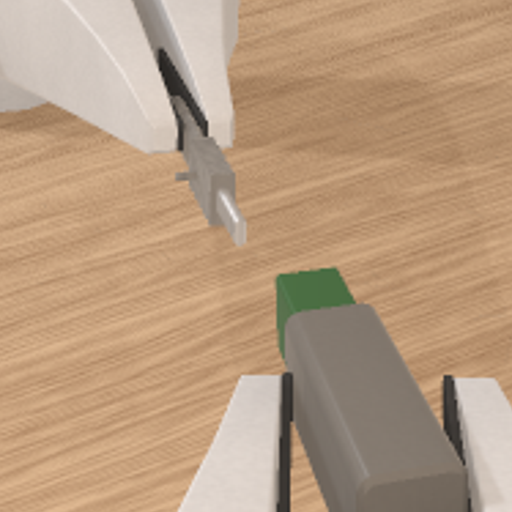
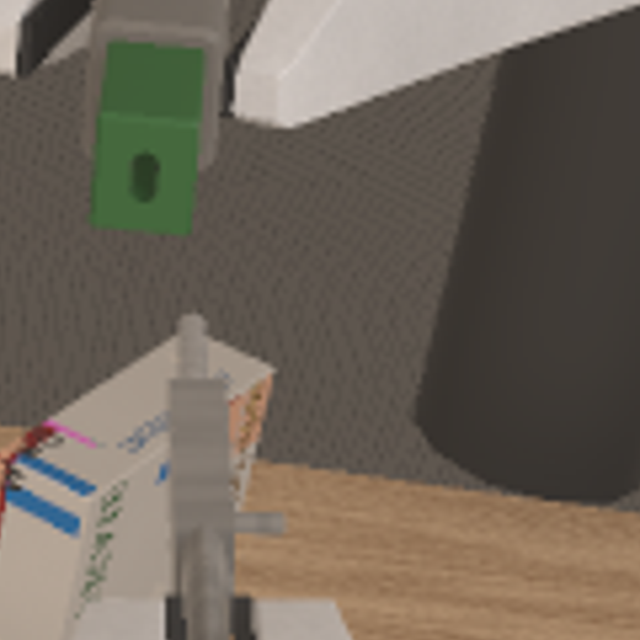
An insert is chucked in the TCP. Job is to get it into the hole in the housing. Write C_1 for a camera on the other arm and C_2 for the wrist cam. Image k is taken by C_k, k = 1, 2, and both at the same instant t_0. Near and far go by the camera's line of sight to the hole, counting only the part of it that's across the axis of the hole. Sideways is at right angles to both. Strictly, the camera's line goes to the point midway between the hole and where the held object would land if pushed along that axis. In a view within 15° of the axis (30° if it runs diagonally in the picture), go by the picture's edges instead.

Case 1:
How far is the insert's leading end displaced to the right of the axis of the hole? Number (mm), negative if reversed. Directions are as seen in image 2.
+4
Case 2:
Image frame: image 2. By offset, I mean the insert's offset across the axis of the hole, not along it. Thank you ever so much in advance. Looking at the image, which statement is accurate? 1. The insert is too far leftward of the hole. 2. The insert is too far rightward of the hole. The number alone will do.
2
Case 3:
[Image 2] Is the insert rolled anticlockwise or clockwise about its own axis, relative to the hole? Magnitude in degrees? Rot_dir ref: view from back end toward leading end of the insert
3.8 degrees anticlockwise
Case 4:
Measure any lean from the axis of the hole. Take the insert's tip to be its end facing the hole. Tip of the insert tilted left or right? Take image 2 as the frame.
Left
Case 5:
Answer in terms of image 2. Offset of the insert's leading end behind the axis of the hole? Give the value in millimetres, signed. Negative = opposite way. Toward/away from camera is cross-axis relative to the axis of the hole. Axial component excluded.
-1
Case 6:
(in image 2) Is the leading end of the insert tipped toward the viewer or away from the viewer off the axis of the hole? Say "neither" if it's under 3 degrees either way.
neither
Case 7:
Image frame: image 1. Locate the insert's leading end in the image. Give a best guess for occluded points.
[240, 233]
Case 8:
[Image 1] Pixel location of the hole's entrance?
[307, 306]
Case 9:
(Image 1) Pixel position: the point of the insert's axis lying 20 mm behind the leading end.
[207, 172]
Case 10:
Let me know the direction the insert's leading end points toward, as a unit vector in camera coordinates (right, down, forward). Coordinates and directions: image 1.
[0.28, 0.22, -0.94]
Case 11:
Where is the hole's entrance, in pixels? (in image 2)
[144, 177]
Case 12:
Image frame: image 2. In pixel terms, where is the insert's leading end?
[192, 337]
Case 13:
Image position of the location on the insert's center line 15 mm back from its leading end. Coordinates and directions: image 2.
[198, 476]
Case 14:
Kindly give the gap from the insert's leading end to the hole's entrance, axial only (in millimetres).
20
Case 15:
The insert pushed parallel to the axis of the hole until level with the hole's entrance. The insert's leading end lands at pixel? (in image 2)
[202, 176]
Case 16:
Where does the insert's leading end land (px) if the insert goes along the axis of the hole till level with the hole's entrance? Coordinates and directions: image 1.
[272, 307]
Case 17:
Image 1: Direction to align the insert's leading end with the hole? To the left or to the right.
right
